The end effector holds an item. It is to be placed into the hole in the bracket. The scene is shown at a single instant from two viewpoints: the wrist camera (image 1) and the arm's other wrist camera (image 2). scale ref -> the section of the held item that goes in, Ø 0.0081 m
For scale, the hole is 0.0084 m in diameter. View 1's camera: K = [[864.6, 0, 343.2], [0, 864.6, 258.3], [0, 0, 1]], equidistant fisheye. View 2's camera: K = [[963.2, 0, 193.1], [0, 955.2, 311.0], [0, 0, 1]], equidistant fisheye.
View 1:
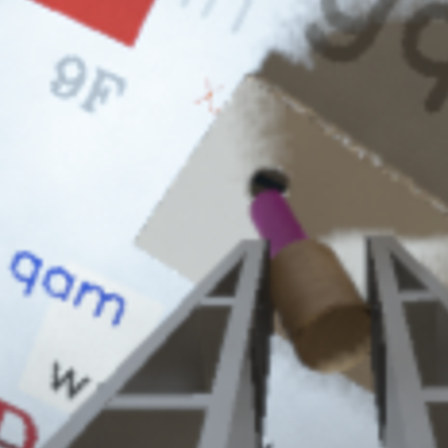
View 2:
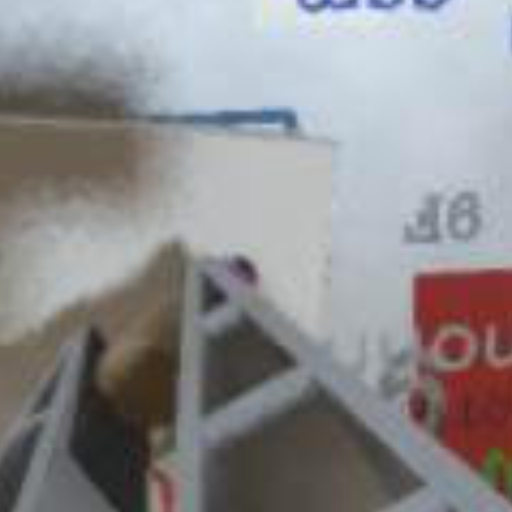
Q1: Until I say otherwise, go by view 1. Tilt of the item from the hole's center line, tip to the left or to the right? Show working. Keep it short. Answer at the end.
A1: Tip at (266, 206)
30 mm back along its center line: (309, 288)
If it were straight, that would be at (257, 264)
The difference has a component of 56.6 px to the right
At about 5.86 px/mm, that's 56.6 / 5.86 = 9.7 mm
Its rear end leans asin(9.7 / 30) = 19° that way, so its tip points to the left
Answer: Left

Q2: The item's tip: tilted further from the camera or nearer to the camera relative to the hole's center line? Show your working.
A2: Tip at (266, 206)
30 mm back along its center line: (309, 288)
If it were straight, that would be at (257, 264)
The difference has a component of 19.2 px further from the camera
At about 5.37 px/mm, that's 19.2 / 5.37 = 3.6 mm
Its rear end leans asin(3.6 / 30) = 7° that way, so its tip points nearer to the camera
Answer: Nearer

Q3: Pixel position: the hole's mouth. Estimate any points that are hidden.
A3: (268, 188)

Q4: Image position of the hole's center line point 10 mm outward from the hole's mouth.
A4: (265, 203)

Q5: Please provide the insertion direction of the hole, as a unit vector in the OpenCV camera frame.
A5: [-0.03, -0.38, 0.92]

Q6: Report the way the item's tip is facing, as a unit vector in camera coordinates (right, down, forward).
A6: [-0.32, -0.52, 0.79]

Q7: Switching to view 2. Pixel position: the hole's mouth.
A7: (234, 278)

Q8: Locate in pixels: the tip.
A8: (231, 281)

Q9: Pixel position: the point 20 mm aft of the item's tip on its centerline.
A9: (196, 321)

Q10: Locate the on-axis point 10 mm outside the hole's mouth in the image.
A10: (237, 297)

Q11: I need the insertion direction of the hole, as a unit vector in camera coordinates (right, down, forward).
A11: [-0.03, -0.38, 0.92]

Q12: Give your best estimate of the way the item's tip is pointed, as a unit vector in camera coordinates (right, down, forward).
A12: [0.32, -0.36, 0.88]

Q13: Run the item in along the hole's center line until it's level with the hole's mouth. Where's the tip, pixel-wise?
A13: (229, 270)

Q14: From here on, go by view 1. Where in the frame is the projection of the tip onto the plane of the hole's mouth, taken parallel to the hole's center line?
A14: (268, 196)

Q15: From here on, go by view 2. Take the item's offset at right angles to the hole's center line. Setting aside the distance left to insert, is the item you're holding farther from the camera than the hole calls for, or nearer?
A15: Nearer

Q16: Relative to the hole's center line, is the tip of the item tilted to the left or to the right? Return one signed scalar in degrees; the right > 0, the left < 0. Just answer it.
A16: +20

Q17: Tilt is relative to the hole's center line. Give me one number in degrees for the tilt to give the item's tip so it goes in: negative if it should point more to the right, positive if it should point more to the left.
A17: +20°
